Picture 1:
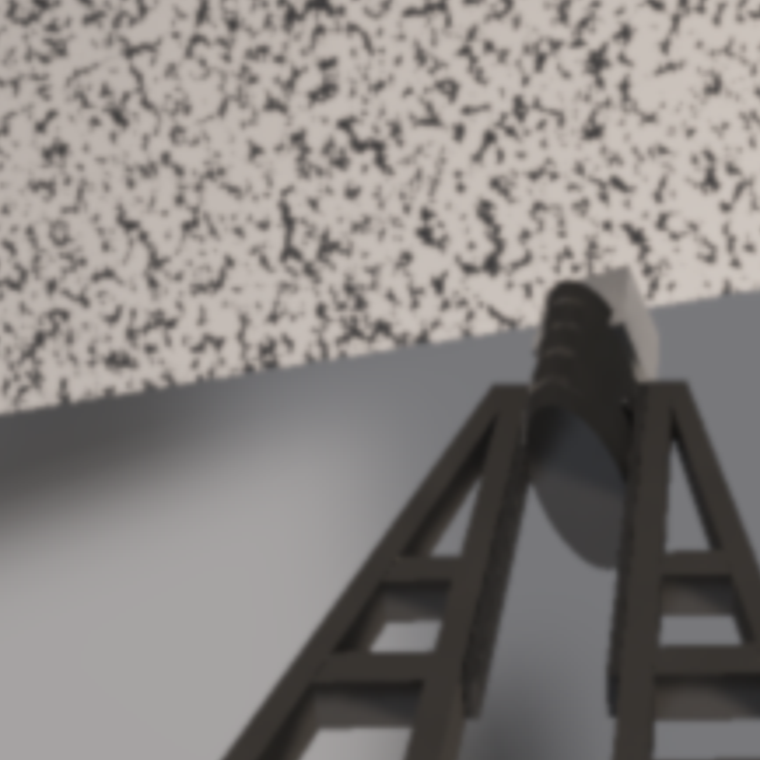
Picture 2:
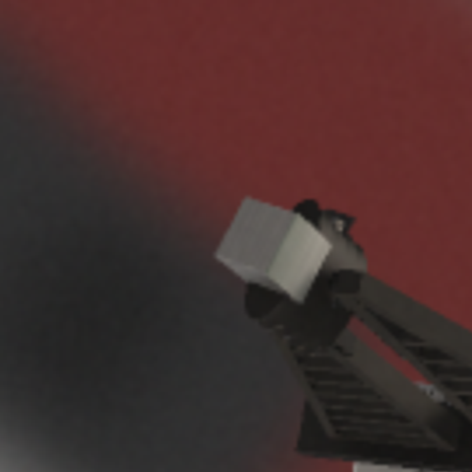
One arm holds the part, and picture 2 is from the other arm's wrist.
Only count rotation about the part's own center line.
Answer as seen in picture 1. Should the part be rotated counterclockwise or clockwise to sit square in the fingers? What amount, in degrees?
17° clockwise

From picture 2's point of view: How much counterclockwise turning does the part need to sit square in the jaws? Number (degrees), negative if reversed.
17

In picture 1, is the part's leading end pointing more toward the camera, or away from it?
away

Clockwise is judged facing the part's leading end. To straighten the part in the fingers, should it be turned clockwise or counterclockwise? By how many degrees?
17° counterclockwise
